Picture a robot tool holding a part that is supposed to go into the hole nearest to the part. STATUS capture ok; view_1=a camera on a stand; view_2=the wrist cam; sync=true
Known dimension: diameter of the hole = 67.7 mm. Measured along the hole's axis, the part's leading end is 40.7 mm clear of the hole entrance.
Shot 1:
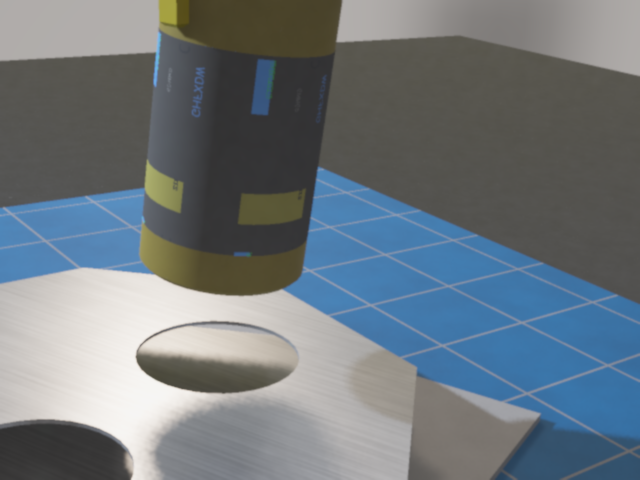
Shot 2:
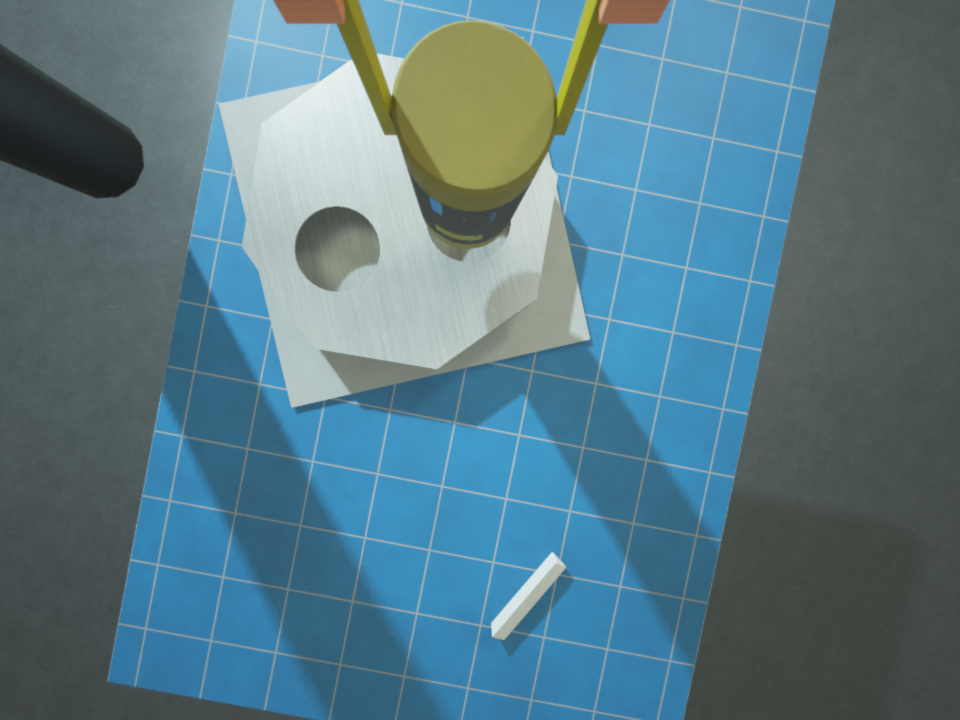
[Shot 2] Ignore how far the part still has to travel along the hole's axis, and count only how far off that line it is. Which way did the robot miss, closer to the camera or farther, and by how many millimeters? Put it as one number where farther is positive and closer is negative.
-1 mm
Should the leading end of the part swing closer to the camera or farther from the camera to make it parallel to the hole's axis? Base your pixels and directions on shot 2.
Closer
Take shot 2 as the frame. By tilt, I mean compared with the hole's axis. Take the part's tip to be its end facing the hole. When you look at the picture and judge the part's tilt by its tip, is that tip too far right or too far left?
The tip is too far left.
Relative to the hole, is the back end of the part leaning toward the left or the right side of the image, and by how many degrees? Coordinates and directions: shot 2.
Toward the right side, 3 degrees
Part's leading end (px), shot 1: [221, 264]
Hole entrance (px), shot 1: [217, 354]
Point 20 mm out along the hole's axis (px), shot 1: [219, 310]
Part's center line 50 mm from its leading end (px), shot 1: [235, 144]
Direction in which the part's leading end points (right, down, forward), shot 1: [-0.14, 0.93, 0.34]
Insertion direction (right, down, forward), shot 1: [-0.06, 0.94, 0.34]
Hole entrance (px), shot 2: [468, 219]
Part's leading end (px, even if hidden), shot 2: [467, 200]
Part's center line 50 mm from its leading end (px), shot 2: [469, 172]
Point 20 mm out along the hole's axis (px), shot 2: [468, 210]
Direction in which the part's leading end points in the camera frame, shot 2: [-0.06, -0.09, 0.99]
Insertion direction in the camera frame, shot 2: [-0.01, -0.02, 1.00]
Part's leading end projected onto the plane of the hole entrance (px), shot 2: [468, 220]
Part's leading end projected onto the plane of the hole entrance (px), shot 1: [218, 355]
